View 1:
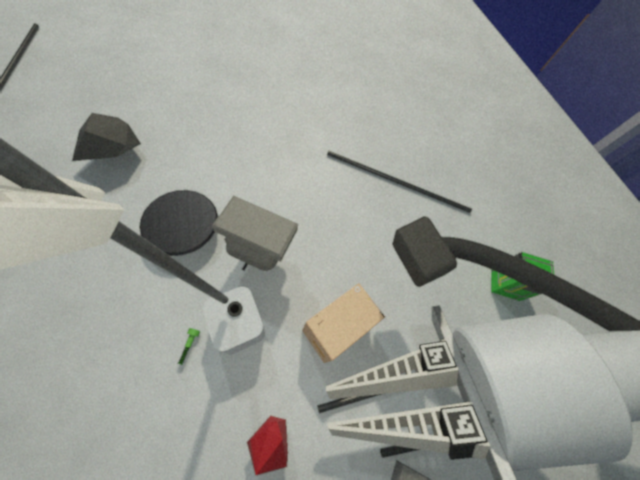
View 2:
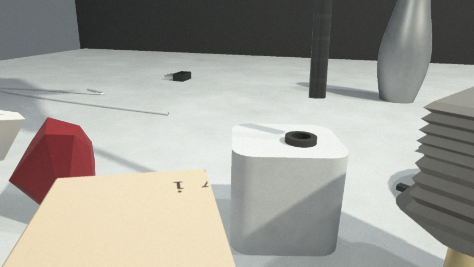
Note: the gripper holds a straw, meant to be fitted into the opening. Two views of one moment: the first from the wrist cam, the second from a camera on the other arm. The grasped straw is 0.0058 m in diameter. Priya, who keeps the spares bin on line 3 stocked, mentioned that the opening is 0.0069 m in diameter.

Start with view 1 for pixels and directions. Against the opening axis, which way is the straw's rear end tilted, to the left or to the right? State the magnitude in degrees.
Left, 6°

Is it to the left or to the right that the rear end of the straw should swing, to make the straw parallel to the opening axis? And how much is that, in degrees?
Right, 6°

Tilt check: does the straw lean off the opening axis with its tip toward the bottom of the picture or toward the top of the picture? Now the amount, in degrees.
Up, 3°

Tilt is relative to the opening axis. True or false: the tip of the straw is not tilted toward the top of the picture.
False

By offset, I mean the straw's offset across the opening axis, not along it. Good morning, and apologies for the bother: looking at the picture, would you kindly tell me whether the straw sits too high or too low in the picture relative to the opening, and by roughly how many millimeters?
Too high, by 3.1 mm

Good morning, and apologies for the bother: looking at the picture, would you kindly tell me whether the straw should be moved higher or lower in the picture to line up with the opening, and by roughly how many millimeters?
Lower, by 3.1 mm

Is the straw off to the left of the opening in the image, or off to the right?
It's off to the left.
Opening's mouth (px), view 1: (234, 308)
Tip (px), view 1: (224, 299)
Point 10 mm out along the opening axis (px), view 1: (232, 305)
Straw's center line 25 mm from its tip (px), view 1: (213, 292)
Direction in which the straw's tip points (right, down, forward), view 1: [-0.01, 0.39, 0.92]
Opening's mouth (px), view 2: (301, 135)
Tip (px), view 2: (317, 97)
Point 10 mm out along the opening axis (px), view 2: (303, 107)
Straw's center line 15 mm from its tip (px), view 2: (319, 53)
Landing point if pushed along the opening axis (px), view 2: (313, 132)
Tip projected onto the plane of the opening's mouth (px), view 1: (227, 304)

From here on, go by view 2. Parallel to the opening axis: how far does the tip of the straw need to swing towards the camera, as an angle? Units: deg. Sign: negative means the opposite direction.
-6

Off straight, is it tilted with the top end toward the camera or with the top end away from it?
Top away
